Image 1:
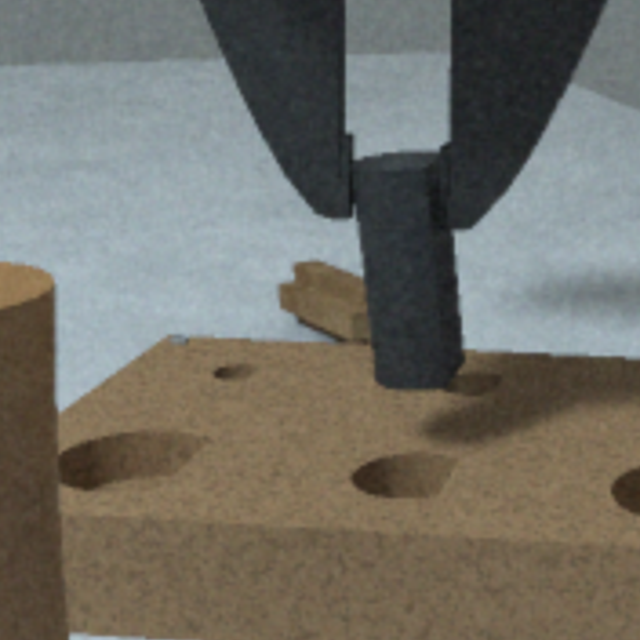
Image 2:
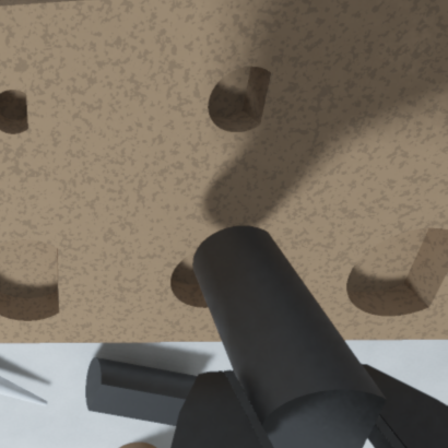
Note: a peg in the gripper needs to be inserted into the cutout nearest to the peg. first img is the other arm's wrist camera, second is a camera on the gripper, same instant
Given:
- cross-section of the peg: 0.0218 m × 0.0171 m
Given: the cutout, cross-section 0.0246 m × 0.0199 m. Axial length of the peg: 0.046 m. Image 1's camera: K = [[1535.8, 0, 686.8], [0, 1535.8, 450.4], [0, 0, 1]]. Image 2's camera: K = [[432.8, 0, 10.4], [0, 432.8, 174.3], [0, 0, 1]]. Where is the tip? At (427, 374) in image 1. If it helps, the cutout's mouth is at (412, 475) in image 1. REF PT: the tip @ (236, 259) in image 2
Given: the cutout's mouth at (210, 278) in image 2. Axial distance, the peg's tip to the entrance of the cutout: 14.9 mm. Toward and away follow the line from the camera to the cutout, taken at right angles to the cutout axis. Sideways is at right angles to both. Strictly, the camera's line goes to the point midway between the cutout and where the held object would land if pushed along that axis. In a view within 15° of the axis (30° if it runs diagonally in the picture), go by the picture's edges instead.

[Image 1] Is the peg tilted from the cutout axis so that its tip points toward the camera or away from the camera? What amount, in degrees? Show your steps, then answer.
If it were straight, the peg would be seen about 72° from end-on
It's seen about 73° from end-on
Its back end leans 73 - 72 = 1° away from the camera, so its tip points toward the camera
Answer: toward, 1°
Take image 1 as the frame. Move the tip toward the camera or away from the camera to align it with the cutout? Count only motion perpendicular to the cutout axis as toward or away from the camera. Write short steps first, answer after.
Image 1: tip at (427, 374), cutout at (412, 475)
Image 2: tip at (236, 259), cutout at (210, 278)
Let g be the gap along the axis, d the offset away from image 1's camera, and s the offset to the right in image 1
s ≈ 3.9 mm
In image 1 it looks 21.1 mm out along the axis: 0.93 g + 0.38 d = 21.1
In image 2 it looks -2.1 mm out along the axis: 0.71 g - 0.69 d + 0.15 s = -2.1
Solving: g = 14.9 mm, d = 19.2 mm
Answer: toward
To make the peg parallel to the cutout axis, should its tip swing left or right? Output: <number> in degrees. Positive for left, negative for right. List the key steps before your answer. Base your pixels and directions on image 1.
Tip at (427, 374)
30 mm back along its center line: (413, 235)
If it were straight, that would be at (421, 236)
The difference has a component of 8.1 px left
At about 4.95 px/mm, that's 8.1 / 4.95 = 1.6 mm
Its back end leans asin(1.6 / 30) = 3° that way, so its tip points right
Answer: 3
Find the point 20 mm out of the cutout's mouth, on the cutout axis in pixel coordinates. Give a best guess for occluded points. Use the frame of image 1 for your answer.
(408, 382)
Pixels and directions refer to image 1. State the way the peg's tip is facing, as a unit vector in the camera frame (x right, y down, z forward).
[0.04, 0.93, 0.36]
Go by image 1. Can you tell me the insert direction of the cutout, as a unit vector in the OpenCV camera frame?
[-0.02, 0.93, 0.36]
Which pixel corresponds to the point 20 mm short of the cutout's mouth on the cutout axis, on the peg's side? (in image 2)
(236, 328)
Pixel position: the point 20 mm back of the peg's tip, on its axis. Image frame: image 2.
(267, 317)
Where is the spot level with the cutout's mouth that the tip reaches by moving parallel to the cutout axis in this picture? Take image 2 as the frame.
(215, 227)
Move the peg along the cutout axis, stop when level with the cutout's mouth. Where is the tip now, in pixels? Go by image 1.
(430, 440)
